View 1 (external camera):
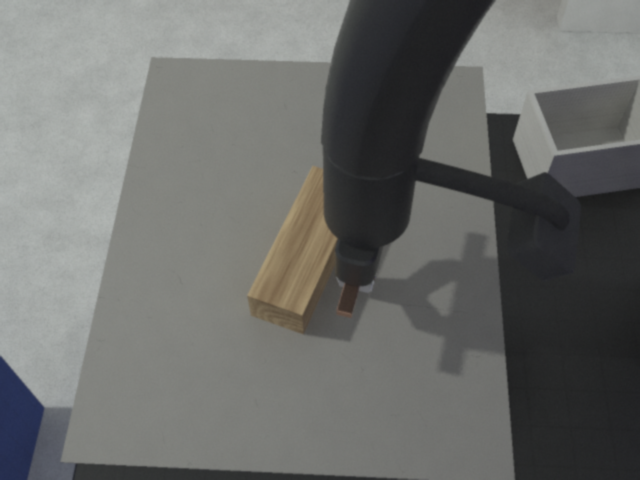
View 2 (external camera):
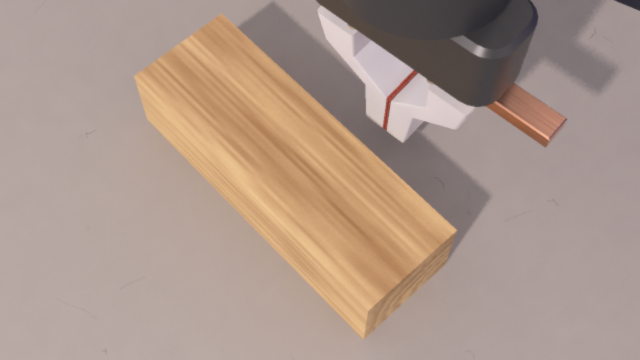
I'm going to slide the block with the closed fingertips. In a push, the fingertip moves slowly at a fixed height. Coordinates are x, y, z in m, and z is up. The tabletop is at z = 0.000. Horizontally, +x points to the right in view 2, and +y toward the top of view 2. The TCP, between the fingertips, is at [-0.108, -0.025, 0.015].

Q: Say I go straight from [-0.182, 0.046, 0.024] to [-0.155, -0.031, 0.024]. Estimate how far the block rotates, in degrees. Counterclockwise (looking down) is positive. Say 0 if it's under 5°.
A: 16
